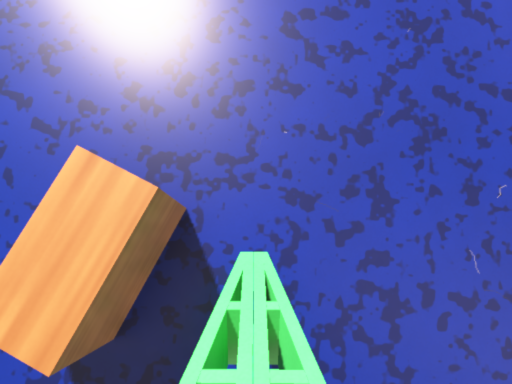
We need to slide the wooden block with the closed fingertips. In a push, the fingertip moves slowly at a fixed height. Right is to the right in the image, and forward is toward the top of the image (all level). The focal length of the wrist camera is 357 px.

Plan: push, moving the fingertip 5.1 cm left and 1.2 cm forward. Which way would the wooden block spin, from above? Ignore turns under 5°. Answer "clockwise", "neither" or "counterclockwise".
counterclockwise

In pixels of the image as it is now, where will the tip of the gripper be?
(111, 237)
